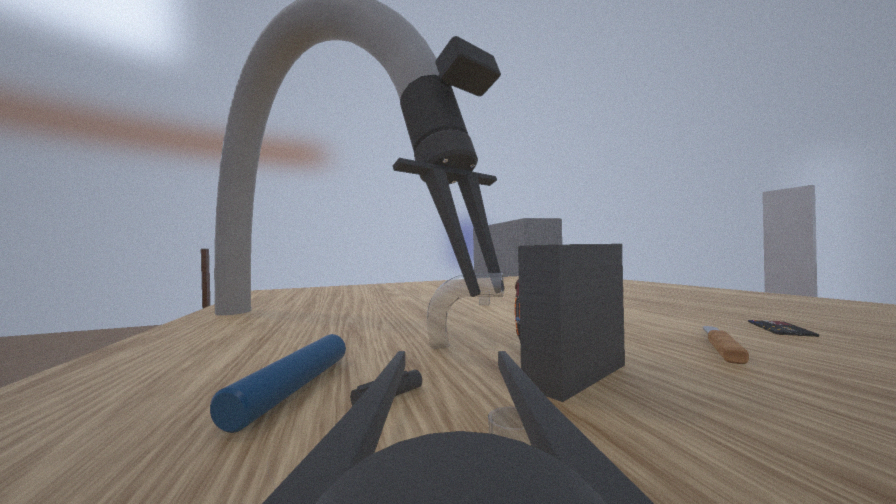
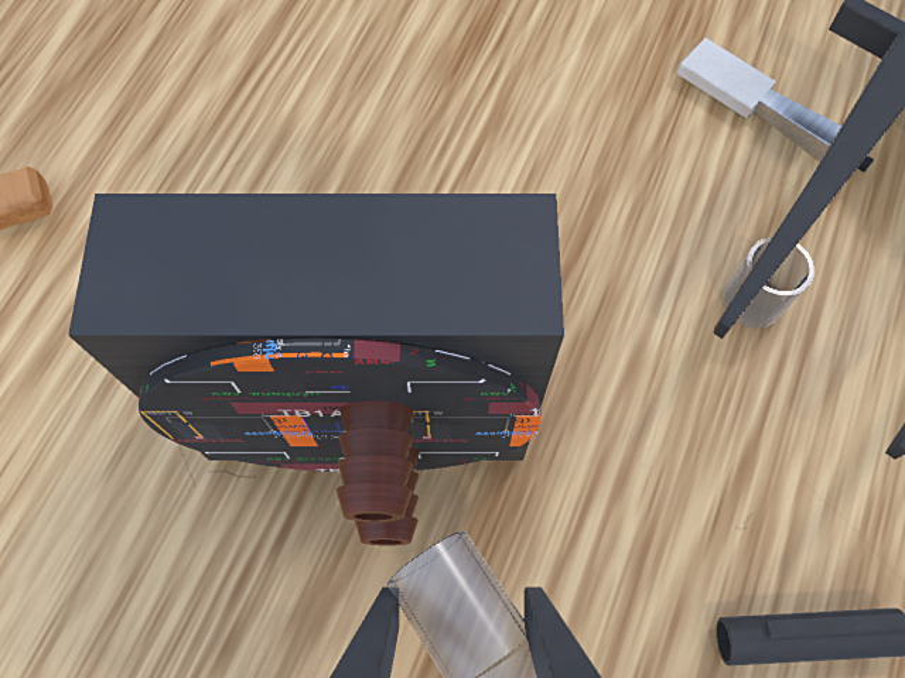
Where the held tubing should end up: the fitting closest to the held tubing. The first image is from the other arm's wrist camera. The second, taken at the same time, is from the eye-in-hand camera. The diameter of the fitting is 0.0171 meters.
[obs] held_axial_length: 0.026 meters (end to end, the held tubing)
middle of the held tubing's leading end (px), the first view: (502, 285)
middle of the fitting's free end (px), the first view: (519, 286)
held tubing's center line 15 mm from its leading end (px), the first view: (485, 285)
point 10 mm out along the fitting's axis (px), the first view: (510, 285)
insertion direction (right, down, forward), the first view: [0.65, -0.01, -0.76]
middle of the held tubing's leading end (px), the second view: (426, 557)
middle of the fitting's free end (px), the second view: (373, 516)
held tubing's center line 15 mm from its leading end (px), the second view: (465, 618)
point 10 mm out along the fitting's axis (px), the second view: (371, 563)
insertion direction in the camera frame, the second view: [0.00, -0.93, 0.38]
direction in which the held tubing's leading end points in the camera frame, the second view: [-0.55, -0.77, 0.32]
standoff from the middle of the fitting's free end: 8.9 mm
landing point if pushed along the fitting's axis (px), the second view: (426, 515)
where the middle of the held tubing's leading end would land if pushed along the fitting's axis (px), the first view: (511, 285)
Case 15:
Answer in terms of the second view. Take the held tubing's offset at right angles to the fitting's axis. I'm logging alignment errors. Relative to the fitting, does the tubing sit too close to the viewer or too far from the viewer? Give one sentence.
It sits too close to the viewer.
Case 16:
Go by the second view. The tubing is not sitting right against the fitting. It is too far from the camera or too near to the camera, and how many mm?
Too near to the camera, by 2.2 mm.
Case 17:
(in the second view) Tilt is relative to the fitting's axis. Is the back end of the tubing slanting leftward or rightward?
It slants rightward.
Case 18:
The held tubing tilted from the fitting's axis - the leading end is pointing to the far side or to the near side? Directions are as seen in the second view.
far side
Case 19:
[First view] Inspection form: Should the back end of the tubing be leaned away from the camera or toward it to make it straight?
The back end should be leaned 33° away from the camera.
